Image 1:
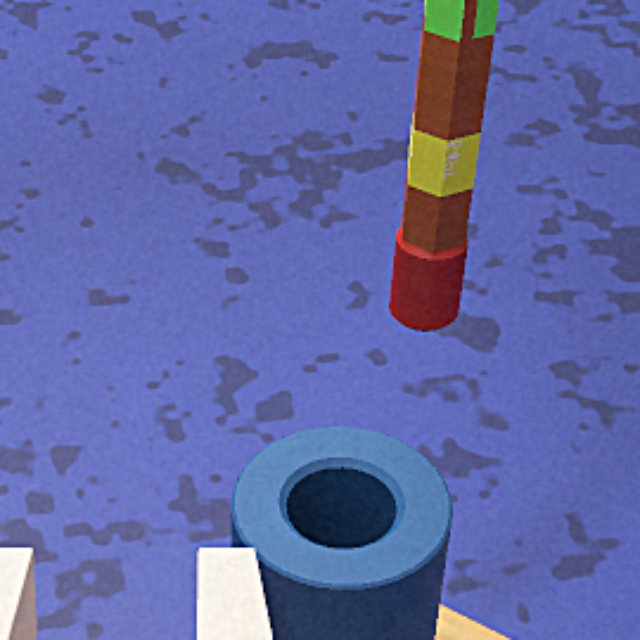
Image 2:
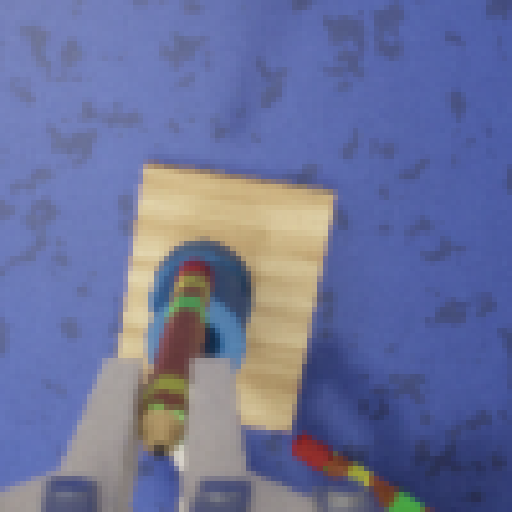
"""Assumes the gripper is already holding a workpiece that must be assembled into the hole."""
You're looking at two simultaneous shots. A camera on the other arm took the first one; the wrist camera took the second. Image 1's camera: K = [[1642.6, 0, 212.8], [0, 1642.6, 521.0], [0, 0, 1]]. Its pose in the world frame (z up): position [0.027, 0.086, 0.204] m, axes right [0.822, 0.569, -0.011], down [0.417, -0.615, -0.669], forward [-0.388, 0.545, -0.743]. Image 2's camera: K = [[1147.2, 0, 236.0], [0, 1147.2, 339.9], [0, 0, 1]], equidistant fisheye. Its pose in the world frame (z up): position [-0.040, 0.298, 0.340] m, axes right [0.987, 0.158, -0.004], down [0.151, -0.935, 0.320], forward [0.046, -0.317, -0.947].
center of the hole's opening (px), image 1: (341, 502)
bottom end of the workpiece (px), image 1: (423, 315)
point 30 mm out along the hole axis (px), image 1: (355, 306)
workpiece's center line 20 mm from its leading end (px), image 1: (440, 171)
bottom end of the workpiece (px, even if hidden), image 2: (195, 275)
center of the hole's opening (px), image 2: (195, 345)
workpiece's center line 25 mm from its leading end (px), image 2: (190, 298)
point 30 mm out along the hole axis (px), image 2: (190, 387)
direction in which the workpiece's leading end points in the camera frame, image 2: [0.01, -0.26, 0.96]
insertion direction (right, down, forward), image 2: [0.00, -0.32, 0.95]
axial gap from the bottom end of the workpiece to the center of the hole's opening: 0.0119 m
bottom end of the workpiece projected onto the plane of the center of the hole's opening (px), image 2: (197, 262)
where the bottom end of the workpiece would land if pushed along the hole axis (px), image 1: (415, 387)
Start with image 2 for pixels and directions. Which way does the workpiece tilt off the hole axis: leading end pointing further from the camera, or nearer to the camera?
further
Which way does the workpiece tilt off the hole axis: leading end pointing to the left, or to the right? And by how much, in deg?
1 deg right
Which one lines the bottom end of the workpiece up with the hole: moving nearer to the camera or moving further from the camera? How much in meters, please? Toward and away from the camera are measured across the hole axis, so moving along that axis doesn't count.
0.0218 m further
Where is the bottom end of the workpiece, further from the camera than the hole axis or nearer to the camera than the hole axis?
nearer
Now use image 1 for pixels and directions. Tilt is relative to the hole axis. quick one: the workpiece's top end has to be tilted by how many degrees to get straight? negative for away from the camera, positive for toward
+3°
